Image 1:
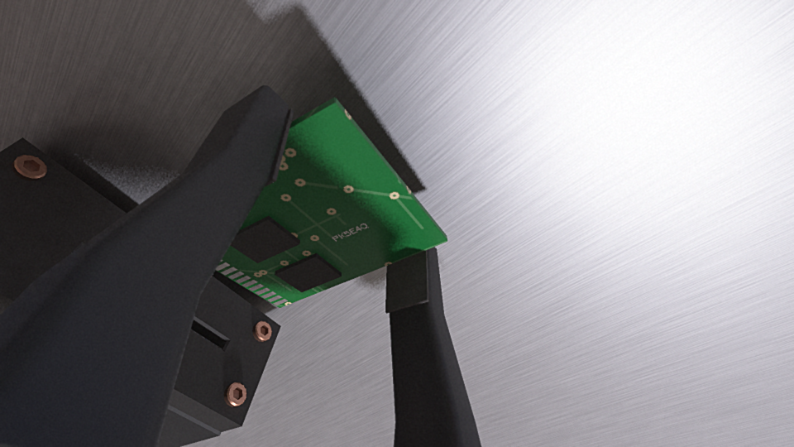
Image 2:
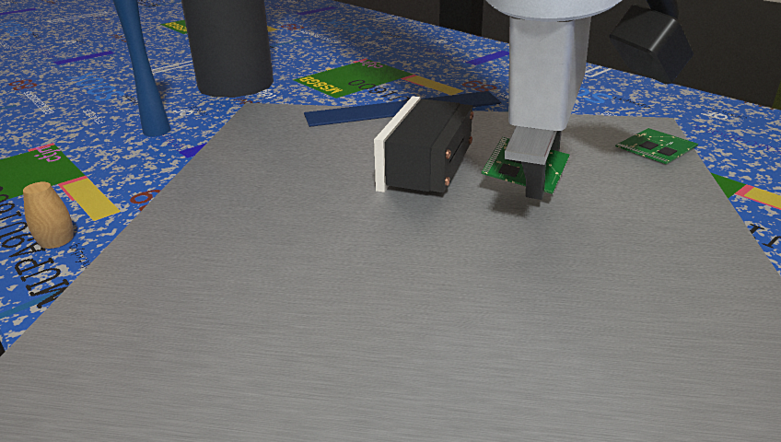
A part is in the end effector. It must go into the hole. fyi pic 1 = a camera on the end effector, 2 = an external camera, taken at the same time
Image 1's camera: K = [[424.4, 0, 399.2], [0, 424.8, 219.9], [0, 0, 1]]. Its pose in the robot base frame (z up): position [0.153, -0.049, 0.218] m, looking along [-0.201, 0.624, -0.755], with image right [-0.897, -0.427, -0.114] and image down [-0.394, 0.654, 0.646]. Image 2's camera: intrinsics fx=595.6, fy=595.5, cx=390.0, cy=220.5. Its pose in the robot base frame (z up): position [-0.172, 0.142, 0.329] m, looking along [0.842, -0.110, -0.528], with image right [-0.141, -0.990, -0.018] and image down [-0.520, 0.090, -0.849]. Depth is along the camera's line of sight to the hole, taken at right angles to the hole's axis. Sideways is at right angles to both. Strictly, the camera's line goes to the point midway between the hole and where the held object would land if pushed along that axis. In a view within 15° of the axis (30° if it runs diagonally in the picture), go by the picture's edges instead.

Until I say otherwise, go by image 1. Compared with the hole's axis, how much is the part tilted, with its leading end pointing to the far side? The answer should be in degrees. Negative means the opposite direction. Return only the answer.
-8

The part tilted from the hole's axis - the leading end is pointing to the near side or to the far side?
Near side
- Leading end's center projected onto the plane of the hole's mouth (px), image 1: [159, 301]
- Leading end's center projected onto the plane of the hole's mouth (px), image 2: [457, 150]
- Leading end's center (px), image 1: [216, 267]
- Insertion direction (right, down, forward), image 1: [-0.79, 0.40, 0.46]

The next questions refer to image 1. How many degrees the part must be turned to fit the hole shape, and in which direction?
13° clockwise

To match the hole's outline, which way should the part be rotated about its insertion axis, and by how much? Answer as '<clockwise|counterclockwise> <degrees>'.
clockwise 13
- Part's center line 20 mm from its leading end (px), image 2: [521, 162]
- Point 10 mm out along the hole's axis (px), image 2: [472, 152]
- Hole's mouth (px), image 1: [159, 301]
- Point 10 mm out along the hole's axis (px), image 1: [182, 287]
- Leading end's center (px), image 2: [491, 154]
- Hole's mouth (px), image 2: [457, 150]
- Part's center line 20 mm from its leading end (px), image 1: [289, 233]
